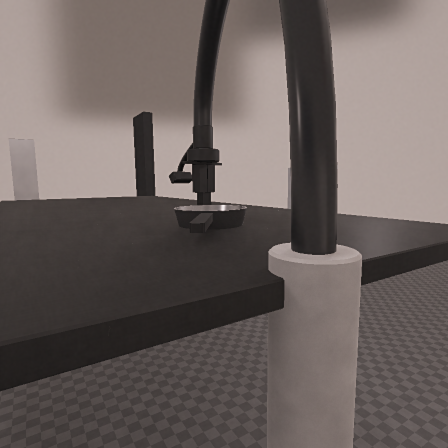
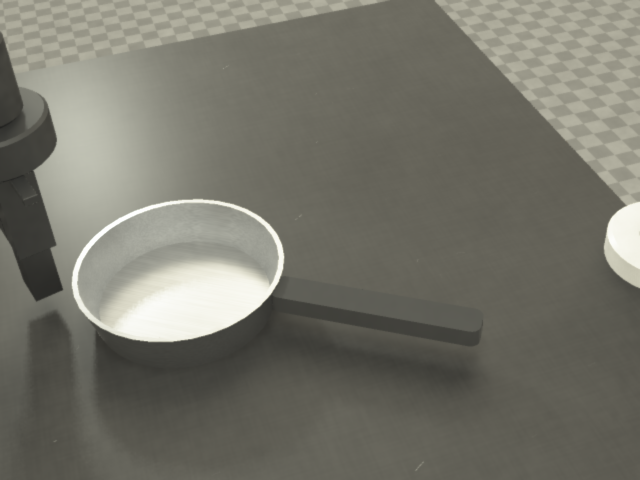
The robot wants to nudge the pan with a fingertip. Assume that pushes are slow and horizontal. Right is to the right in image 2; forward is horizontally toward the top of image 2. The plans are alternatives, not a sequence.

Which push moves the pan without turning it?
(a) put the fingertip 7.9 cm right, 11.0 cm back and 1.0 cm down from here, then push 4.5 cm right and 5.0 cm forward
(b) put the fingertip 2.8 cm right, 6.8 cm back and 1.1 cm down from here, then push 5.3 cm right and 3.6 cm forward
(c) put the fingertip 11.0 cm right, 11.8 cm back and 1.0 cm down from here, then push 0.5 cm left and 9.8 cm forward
(b)

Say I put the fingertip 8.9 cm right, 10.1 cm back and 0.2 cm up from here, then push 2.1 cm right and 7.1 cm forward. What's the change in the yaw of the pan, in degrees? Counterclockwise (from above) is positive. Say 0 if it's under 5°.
0

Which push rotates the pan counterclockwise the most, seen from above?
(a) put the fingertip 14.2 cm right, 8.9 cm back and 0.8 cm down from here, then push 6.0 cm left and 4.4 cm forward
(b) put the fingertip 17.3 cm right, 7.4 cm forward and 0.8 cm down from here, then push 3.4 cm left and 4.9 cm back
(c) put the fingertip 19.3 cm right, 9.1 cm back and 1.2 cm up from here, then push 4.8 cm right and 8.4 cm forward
(c)

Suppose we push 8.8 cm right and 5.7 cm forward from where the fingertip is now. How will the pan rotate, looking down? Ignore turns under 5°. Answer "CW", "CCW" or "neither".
CW
